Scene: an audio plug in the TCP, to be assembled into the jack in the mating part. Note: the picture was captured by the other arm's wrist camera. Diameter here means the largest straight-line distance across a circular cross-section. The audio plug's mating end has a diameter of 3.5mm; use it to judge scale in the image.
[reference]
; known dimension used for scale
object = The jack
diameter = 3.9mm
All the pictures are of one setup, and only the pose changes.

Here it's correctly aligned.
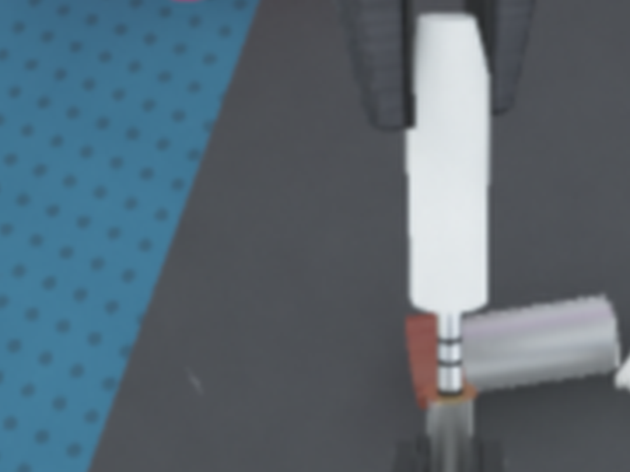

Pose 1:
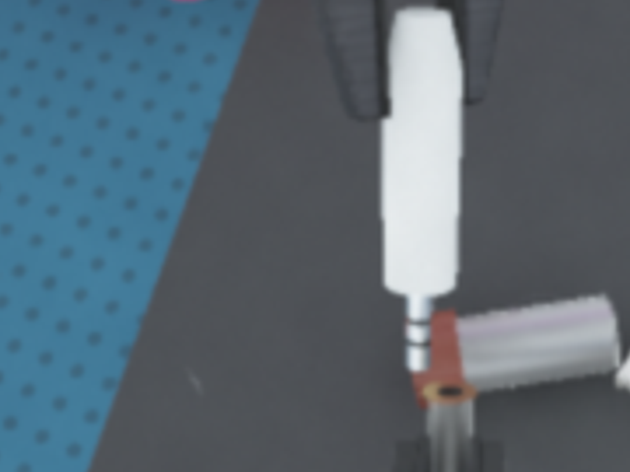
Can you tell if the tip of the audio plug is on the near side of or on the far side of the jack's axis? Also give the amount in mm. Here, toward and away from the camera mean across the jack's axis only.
far side, 8.1 mm

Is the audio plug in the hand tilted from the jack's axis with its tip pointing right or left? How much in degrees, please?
left, 2 deg

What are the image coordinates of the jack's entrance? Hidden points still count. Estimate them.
[450, 391]

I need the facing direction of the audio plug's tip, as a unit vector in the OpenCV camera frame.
[-0.03, 0.85, 0.53]

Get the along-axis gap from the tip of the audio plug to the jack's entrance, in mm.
0.2 mm

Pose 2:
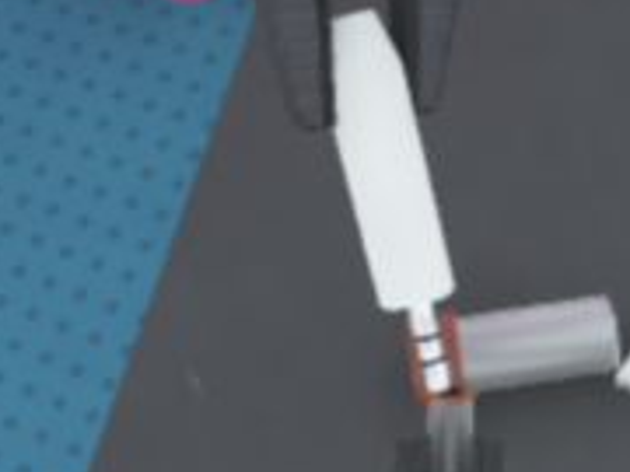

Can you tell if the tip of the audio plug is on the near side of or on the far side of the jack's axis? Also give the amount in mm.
near side, 3.1 mm

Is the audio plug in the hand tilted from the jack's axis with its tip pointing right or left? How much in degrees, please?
right, 13 deg

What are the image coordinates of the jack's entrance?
[450, 391]

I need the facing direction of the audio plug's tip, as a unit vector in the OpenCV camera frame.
[0.23, 0.89, 0.39]

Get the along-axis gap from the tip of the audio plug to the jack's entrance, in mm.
2.0 mm

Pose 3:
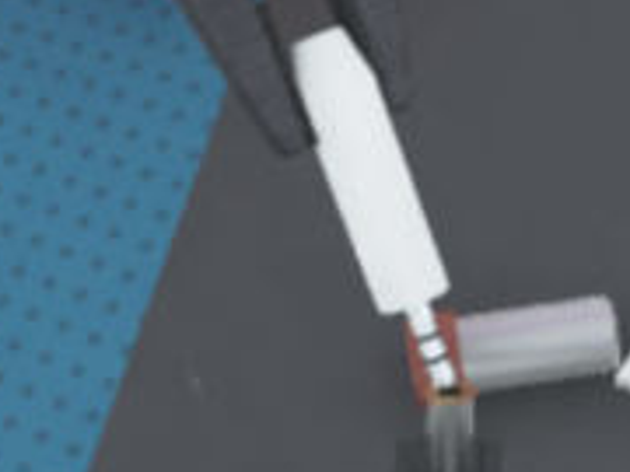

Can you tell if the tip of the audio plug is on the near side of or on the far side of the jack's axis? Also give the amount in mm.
far side, 0.9 mm

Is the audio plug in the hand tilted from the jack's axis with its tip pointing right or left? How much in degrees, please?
right, 19 deg

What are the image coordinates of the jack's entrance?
[450, 391]

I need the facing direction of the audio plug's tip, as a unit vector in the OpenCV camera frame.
[0.33, 0.87, 0.37]

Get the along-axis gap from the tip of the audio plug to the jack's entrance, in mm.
0.6 mm

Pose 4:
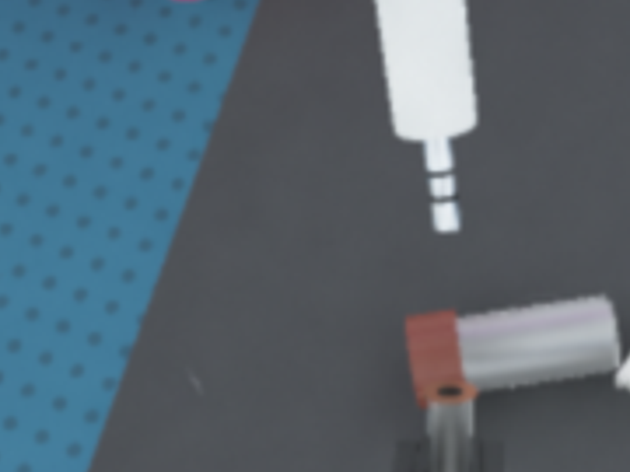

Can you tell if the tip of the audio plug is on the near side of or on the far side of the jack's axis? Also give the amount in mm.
0.0 mm

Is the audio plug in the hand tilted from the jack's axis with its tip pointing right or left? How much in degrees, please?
right, 6 deg

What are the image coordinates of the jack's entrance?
[450, 391]

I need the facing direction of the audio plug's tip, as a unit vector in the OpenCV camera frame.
[0.11, 0.81, 0.57]

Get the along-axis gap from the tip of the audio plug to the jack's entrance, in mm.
24.6 mm
